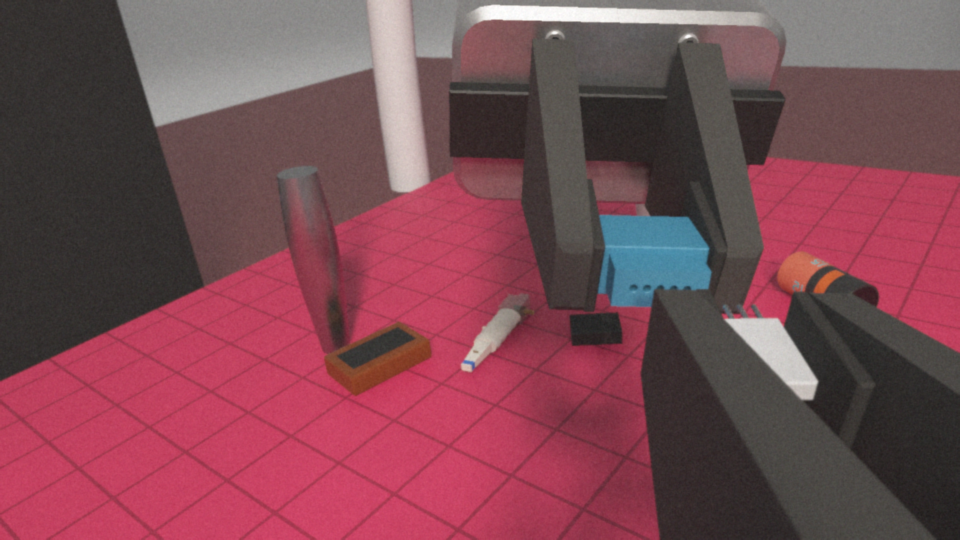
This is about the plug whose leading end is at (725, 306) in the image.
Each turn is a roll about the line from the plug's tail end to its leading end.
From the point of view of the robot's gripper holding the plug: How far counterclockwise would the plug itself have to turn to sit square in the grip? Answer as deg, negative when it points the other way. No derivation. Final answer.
-3

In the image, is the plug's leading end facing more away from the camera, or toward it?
away

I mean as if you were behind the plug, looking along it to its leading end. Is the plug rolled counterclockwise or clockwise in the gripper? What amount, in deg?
counterclockwise, 3°
